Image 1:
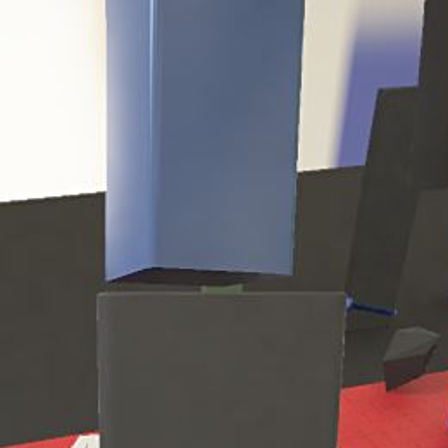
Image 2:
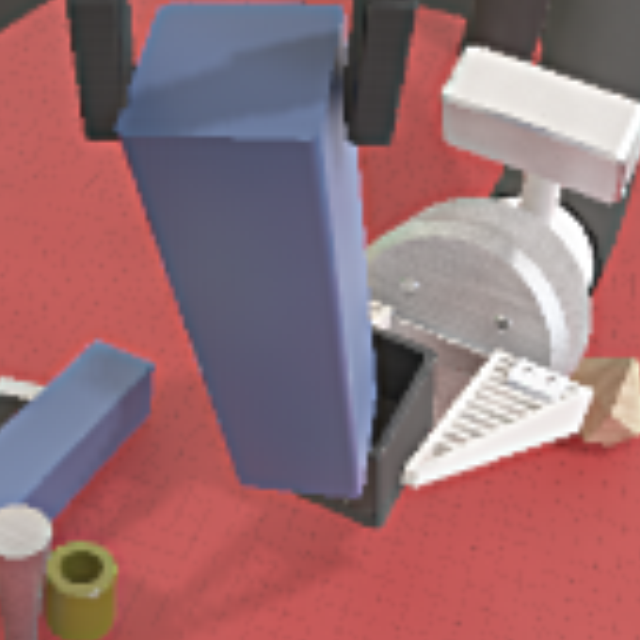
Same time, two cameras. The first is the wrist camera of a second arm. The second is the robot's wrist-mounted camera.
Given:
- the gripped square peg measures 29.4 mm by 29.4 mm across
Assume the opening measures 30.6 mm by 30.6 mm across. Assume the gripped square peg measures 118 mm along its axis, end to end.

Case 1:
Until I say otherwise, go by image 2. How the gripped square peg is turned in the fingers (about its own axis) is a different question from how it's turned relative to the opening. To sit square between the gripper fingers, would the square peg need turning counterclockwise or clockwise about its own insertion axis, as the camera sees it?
Counterclockwise

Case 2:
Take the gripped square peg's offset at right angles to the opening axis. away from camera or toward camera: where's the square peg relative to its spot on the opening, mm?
toward camera, 18.1 mm

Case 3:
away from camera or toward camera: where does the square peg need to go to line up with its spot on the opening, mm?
away from camera, 18.1 mm

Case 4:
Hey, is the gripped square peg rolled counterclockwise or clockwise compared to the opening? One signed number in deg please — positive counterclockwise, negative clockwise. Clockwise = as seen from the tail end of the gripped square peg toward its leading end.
19

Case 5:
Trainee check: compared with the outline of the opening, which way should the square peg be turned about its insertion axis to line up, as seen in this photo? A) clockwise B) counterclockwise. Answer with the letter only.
A

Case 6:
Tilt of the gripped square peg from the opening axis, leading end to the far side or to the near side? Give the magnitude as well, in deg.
1° to the far side

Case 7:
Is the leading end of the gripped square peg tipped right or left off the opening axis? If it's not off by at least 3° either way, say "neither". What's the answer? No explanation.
neither
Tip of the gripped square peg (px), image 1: [192, 278]
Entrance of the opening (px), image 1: [208, 296]
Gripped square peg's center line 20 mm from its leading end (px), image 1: [194, 175]
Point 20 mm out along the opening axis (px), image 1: [210, 170]
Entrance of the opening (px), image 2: [346, 378]
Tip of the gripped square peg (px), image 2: [307, 436]
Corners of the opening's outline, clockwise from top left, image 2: [320, 311], [427, 354], [374, 450], [263, 402]
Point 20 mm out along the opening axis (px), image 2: [343, 332]
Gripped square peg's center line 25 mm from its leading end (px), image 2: [297, 383]
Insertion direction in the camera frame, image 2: [0.10, 0.40, 0.91]
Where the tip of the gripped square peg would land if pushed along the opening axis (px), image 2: [309, 445]
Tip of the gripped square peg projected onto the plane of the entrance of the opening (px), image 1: [192, 300]

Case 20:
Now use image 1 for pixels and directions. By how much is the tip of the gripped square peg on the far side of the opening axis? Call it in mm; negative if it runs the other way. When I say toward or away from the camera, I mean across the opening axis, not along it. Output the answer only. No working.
20.8

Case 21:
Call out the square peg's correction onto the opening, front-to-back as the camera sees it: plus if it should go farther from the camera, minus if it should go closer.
-20.8 mm
